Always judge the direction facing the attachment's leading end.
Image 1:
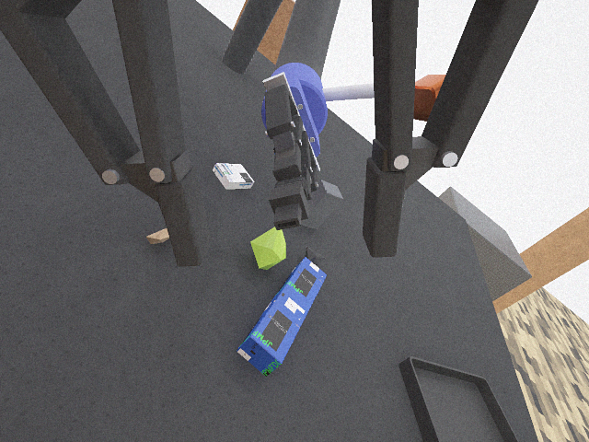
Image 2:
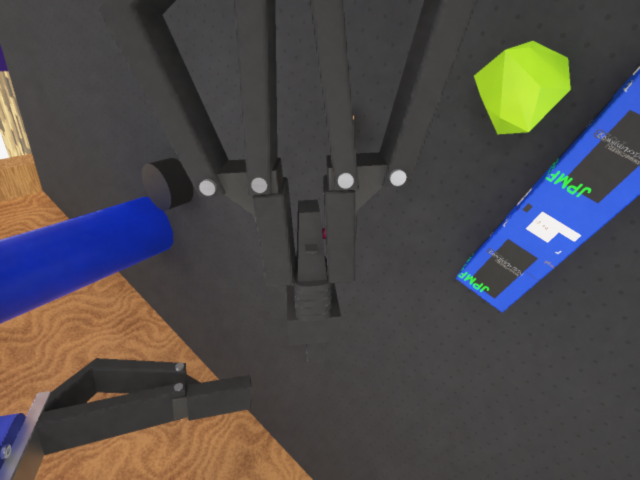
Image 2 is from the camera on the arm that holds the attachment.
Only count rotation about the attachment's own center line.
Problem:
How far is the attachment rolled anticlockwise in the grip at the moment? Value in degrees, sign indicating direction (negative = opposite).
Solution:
-5
